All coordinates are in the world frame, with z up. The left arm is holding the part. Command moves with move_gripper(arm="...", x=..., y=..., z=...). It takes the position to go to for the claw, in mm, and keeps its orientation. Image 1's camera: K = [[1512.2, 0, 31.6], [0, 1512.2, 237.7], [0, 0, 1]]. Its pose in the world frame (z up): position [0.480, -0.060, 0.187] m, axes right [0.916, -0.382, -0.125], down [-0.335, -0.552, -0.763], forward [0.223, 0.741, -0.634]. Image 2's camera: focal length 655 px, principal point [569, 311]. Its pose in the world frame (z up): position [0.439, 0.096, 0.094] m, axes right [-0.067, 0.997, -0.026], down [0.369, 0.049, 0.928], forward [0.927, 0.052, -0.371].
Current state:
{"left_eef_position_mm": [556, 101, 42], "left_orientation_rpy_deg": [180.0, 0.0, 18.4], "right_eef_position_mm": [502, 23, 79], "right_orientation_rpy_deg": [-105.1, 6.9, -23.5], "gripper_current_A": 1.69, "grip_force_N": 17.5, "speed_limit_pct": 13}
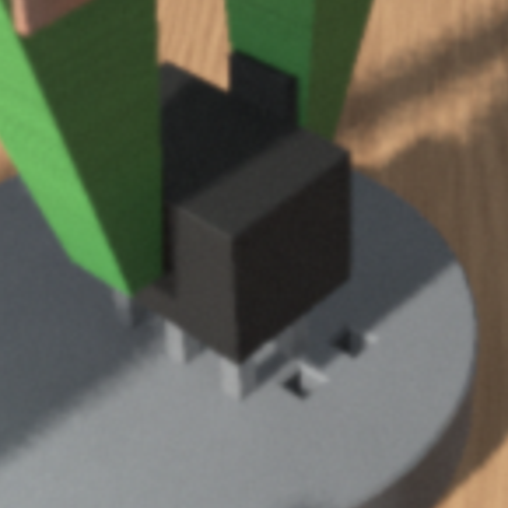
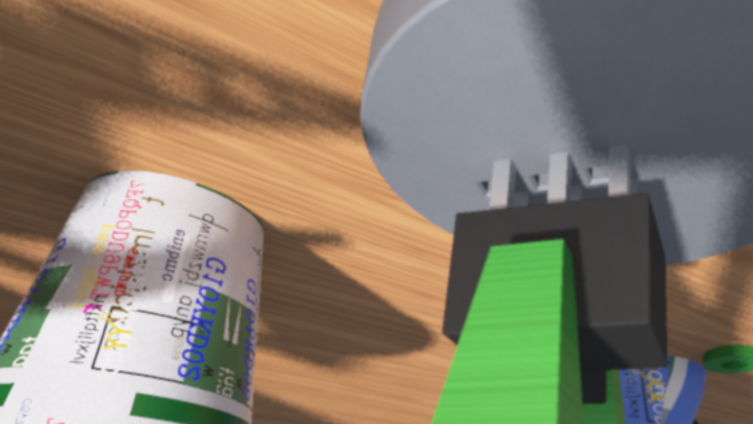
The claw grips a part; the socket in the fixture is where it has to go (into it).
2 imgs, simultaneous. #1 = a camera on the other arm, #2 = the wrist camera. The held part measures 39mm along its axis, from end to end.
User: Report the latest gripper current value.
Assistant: 1.69 A

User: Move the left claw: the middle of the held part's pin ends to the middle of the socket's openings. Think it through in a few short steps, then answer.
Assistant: Now at [556, 101, 42]
Move by [9, -3, 0]
x: 556 + 9 = 565
y: 101 - 3 = 98
z: 42 + 0 = 42
=> move_gripper(arm="left", x=565, y=98, z=42)

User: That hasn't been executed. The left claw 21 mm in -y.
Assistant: move_gripper(arm="left", x=556, y=80, z=42)
